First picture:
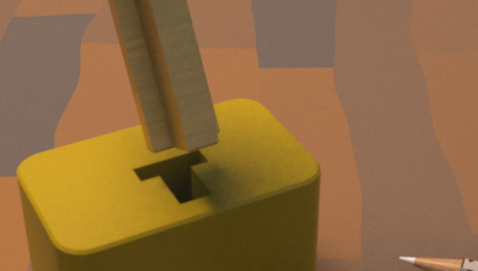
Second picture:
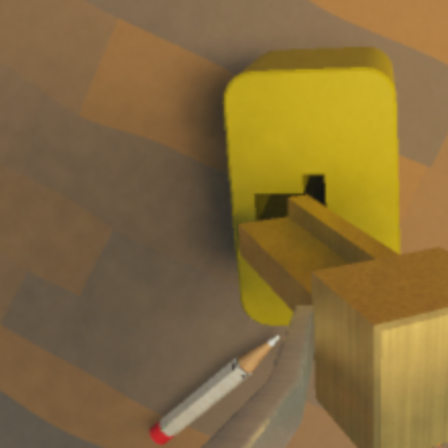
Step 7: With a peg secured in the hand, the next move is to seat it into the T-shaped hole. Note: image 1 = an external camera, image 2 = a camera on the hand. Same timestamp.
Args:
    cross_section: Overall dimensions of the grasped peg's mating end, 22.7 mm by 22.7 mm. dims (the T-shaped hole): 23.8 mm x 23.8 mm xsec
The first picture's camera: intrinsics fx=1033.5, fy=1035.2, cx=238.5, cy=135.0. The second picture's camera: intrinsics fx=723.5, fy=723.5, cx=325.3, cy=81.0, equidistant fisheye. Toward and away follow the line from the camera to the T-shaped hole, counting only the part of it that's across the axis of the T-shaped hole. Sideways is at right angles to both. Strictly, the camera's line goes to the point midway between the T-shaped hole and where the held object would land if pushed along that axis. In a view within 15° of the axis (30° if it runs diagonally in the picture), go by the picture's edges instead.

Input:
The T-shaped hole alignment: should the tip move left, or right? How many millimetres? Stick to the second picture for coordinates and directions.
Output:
right, 2.5 mm
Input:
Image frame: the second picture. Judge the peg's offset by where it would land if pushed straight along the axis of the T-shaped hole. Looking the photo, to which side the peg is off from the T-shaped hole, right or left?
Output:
Left
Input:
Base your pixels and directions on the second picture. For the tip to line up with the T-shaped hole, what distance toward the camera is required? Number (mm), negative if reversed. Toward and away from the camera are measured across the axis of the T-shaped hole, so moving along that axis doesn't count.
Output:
4.2
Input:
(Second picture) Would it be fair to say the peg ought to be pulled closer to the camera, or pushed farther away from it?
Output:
pulled
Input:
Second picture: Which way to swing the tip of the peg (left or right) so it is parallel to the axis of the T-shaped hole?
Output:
right
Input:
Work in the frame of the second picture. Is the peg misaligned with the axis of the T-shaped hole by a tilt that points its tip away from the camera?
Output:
yes
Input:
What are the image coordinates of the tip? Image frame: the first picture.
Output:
[192, 145]
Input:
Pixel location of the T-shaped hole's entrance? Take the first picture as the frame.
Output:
[180, 178]
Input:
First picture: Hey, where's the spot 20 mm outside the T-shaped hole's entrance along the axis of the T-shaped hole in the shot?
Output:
[178, 126]
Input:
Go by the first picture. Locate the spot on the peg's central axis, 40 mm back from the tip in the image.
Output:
[160, 18]
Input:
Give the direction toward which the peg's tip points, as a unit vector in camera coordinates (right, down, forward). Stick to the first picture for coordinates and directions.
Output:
[0.24, 0.96, 0.17]
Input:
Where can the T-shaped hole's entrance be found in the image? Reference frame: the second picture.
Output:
[290, 209]
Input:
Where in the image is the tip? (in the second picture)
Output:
[273, 233]
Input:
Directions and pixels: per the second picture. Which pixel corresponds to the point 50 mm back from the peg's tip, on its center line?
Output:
[339, 291]
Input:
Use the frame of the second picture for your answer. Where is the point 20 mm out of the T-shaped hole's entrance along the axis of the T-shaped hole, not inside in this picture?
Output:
[282, 230]
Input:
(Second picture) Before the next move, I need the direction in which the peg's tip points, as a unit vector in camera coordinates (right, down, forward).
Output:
[-0.40, -0.10, 0.91]
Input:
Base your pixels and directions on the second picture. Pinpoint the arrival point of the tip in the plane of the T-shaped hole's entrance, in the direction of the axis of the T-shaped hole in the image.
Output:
[279, 217]
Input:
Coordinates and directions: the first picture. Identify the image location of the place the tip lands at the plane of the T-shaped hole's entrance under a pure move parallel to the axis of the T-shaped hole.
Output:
[194, 182]
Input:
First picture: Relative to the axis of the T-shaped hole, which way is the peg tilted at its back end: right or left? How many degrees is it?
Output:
left, 12 degrees
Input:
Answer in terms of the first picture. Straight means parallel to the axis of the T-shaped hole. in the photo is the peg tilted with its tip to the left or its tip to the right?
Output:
right
